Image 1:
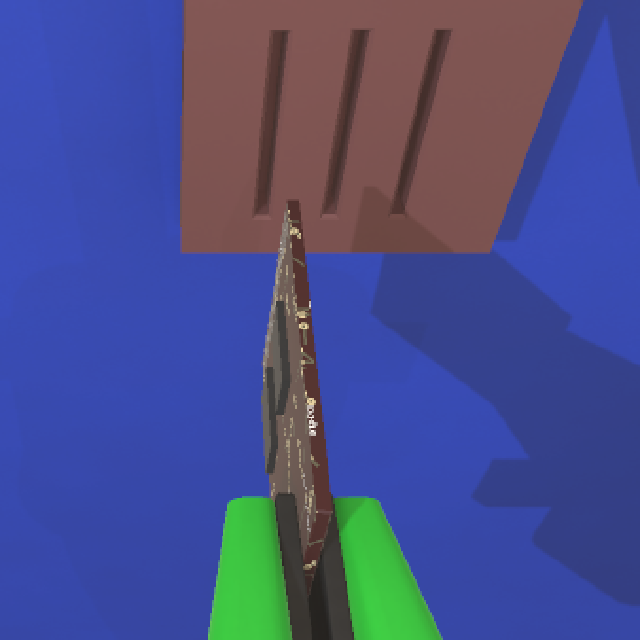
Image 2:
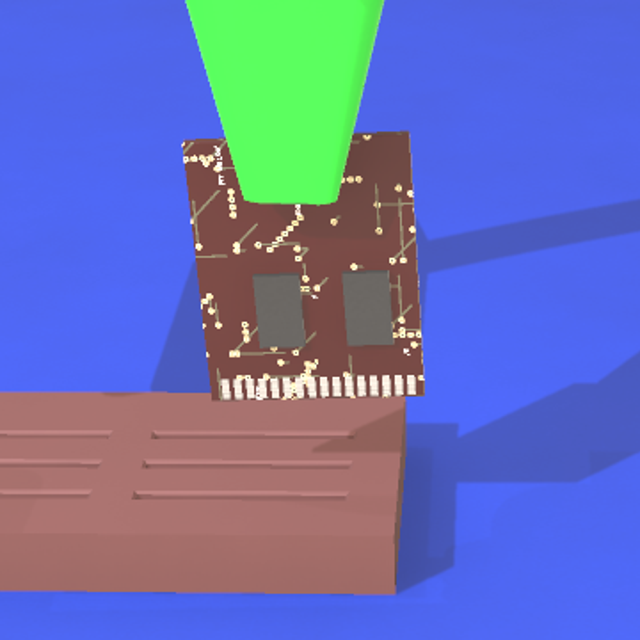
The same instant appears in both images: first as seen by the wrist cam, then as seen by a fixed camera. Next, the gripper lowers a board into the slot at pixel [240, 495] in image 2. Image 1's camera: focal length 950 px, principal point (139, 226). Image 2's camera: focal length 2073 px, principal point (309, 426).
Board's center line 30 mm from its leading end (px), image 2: (303, 225)
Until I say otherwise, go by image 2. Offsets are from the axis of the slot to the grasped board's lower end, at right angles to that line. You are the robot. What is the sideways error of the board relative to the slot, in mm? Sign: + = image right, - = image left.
+13.5 mm
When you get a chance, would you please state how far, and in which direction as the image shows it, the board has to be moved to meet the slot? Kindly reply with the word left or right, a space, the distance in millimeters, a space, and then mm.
left 13.5 mm
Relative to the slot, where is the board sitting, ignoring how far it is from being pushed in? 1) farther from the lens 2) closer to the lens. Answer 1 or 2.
2
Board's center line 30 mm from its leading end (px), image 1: (293, 473)
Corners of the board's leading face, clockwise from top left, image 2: (213, 396), (425, 391), (424, 396), (212, 401)
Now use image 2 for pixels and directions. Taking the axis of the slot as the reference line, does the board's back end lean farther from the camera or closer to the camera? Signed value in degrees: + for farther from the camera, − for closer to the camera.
-1
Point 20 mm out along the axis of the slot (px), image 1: (282, 234)
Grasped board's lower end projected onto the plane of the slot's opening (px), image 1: (269, 199)
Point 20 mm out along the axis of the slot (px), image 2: (233, 387)
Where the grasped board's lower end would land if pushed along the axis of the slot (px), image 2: (321, 493)
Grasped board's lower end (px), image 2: (318, 396)
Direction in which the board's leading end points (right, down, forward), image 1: [0.05, -0.70, 0.71]
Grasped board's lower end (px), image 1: (279, 287)
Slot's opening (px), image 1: (270, 133)
